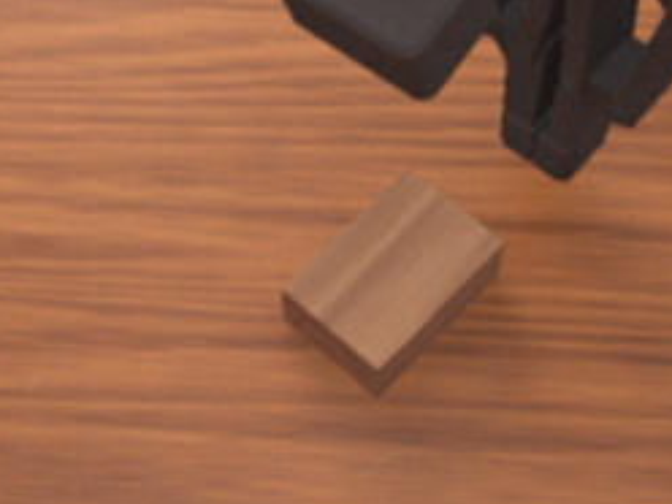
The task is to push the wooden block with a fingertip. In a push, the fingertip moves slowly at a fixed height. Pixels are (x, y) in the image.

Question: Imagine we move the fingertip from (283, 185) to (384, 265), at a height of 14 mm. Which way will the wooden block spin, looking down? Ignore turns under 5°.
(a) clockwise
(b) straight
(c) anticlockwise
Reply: b
